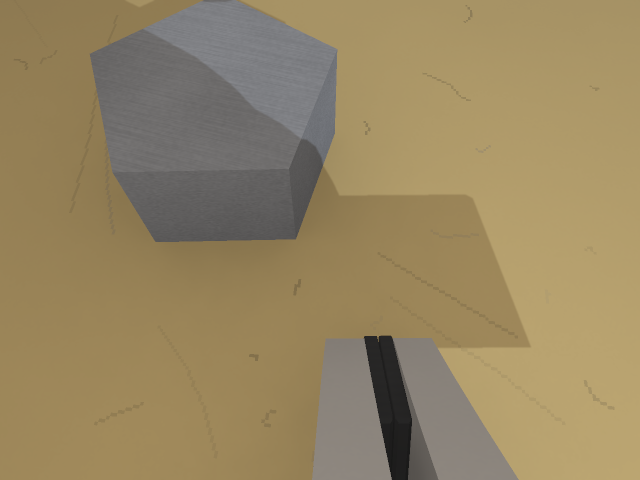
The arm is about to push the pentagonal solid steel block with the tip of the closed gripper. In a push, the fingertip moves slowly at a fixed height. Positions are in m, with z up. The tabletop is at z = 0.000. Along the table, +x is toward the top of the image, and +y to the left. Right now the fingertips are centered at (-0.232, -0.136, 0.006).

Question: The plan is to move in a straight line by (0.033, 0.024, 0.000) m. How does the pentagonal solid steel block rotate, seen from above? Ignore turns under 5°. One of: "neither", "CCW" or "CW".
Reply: neither
